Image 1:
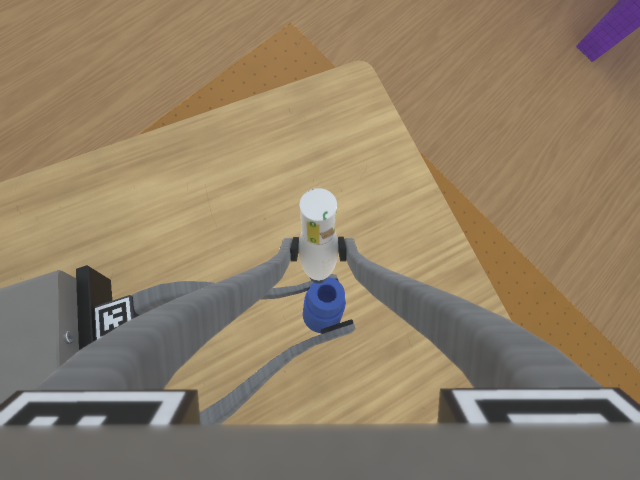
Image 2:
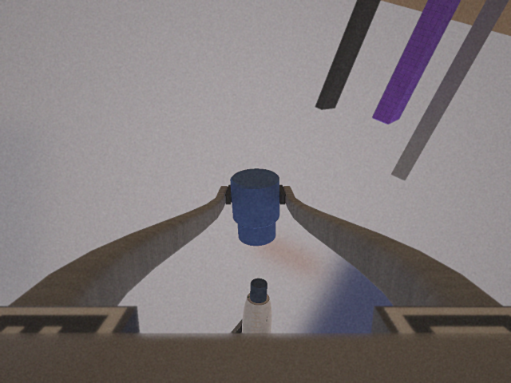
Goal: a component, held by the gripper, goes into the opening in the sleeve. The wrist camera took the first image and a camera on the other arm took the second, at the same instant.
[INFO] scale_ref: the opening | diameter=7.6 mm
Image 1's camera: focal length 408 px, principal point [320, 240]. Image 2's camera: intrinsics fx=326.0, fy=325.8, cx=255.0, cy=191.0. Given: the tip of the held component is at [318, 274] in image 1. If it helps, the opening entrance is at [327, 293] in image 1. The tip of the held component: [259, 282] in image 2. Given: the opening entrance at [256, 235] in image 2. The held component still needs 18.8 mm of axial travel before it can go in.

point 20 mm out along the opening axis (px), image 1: [332, 270]
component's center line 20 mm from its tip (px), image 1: [318, 252]
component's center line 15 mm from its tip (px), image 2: [257, 314]
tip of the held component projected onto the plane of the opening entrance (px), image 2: [257, 242]
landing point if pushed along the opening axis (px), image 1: [314, 296]
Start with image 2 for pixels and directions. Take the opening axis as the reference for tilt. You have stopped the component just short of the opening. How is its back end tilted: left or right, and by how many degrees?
Left, 4°
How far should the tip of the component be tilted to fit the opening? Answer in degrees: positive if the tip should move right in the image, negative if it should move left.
-4°
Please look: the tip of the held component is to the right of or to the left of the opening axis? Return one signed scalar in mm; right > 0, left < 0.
+0.1
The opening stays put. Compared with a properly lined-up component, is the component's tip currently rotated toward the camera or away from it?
The tip is rotated 6° away from the camera.
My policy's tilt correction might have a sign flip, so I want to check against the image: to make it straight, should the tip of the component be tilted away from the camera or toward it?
The tip should be tilted toward the camera.
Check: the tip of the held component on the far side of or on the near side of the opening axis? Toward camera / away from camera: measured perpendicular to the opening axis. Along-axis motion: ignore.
near side
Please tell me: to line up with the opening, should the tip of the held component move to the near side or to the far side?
far side
